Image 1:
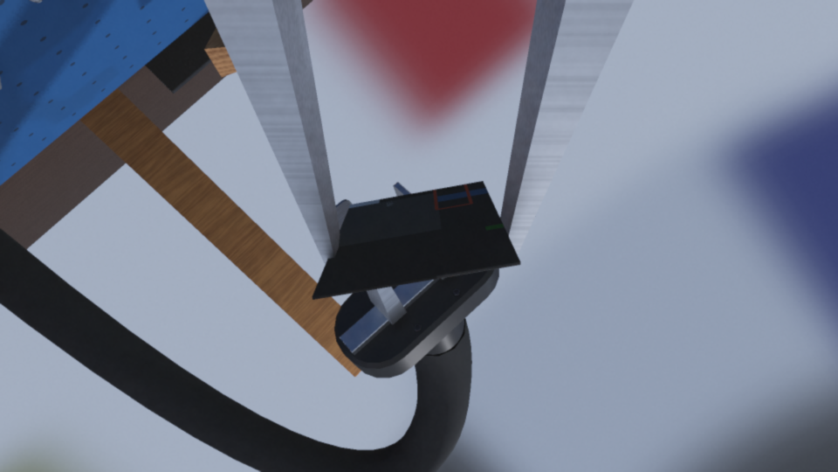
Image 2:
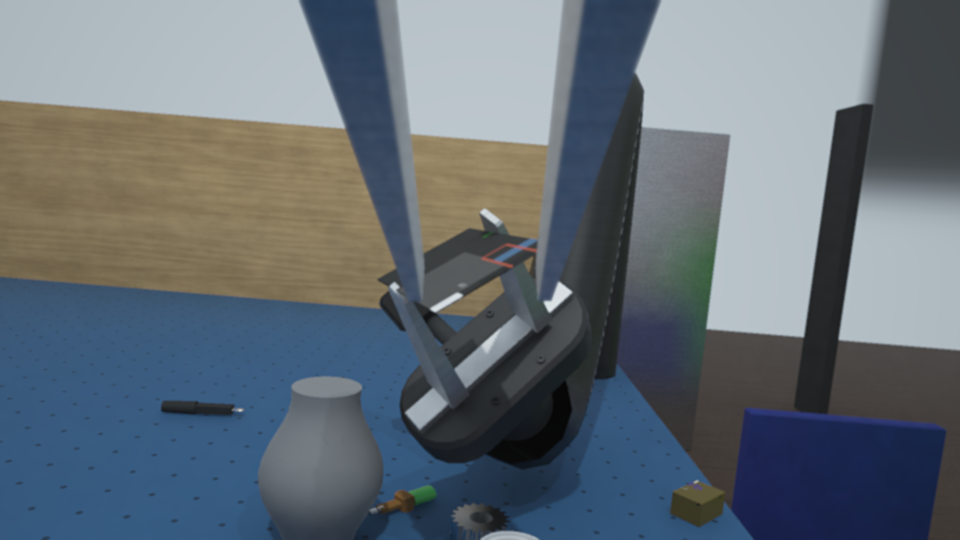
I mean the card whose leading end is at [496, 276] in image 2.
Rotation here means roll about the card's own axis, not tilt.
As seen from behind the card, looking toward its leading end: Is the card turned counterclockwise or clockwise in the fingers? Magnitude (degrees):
10° counterclockwise
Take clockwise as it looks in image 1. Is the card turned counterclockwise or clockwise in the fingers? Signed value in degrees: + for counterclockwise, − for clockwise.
+10
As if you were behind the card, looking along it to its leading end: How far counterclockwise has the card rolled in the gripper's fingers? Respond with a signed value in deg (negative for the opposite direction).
+10
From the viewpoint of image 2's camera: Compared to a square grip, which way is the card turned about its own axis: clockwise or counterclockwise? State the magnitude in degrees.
10° clockwise
